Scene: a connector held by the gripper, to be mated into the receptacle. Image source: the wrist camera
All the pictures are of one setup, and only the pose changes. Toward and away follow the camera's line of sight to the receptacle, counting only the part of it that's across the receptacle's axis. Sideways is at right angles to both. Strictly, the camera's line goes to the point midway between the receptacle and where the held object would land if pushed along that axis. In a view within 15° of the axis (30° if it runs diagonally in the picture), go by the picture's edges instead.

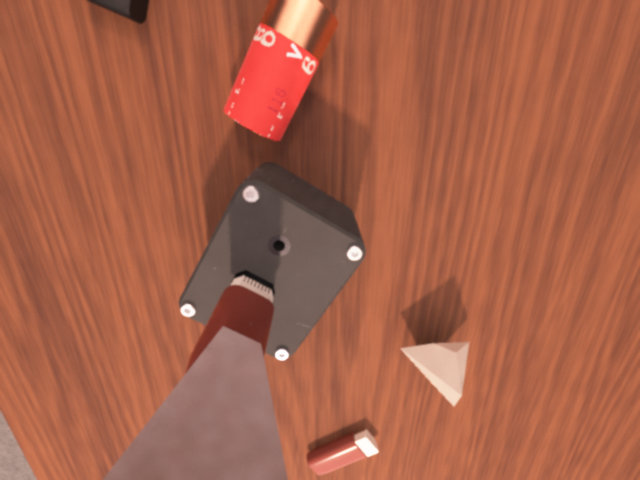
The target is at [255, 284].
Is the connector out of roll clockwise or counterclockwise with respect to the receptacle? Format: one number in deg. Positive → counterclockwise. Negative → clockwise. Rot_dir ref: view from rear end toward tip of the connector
0.0
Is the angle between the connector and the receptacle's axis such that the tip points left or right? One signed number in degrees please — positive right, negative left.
0.0
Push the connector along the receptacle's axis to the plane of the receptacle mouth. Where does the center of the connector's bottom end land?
[255, 284]
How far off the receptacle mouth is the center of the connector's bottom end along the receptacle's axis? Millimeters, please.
4.1 mm

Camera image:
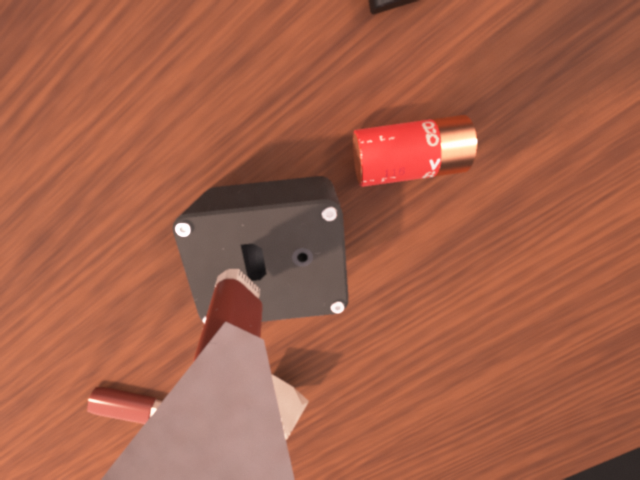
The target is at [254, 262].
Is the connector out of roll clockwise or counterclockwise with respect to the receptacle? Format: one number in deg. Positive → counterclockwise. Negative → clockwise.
30.6
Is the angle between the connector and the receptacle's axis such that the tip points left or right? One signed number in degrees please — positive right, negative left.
-4.9
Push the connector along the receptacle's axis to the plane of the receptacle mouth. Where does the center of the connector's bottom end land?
[246, 269]
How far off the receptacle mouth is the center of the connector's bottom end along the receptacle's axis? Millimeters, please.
11.9 mm

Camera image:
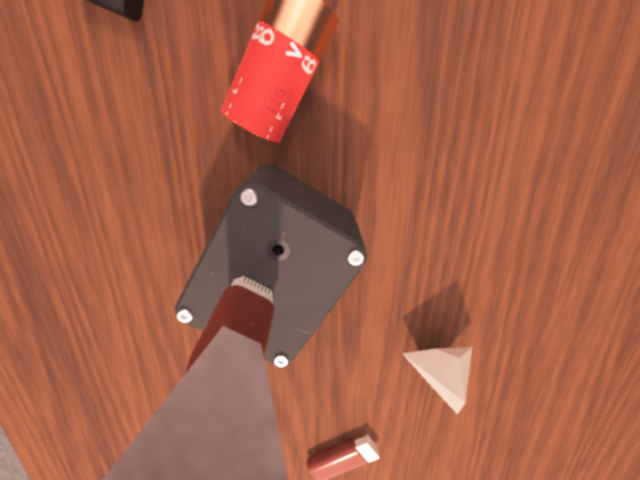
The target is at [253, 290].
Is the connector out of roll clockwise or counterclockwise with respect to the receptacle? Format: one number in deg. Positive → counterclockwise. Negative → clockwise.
0.0
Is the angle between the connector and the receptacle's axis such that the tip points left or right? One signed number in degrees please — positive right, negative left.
0.1
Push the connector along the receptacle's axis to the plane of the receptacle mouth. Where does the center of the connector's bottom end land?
[253, 290]
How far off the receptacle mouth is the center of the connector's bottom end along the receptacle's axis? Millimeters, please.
0.2 mm

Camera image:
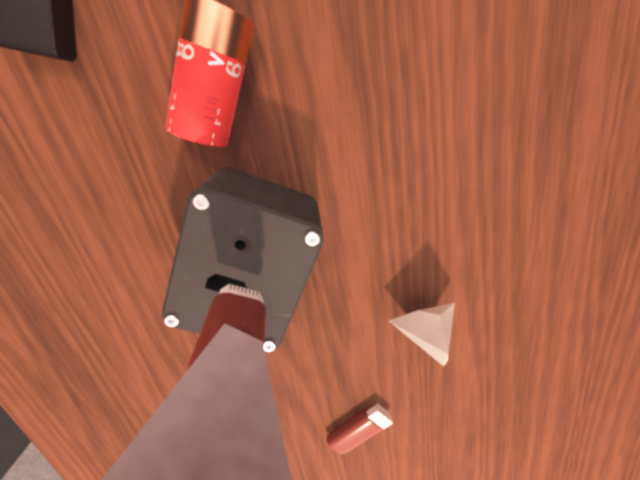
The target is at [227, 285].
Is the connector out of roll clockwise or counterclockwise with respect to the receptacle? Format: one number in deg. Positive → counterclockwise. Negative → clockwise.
0.7
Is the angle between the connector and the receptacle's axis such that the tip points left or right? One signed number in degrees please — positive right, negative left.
-2.1
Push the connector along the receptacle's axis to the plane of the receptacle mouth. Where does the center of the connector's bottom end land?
[245, 282]
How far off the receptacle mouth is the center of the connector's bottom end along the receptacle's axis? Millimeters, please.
10.6 mm

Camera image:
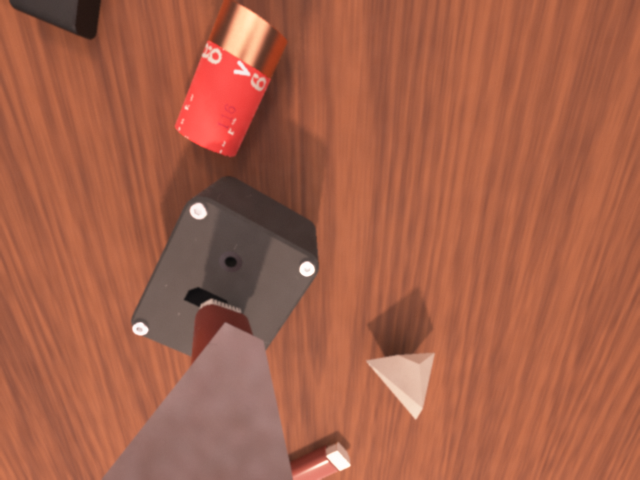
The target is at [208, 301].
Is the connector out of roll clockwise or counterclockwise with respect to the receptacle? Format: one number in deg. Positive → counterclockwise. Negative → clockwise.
2.2
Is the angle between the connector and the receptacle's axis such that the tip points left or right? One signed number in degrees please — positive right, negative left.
-9.9
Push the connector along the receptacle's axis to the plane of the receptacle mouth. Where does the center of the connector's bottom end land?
[223, 309]
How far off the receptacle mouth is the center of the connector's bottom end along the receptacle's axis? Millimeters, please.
2.8 mm
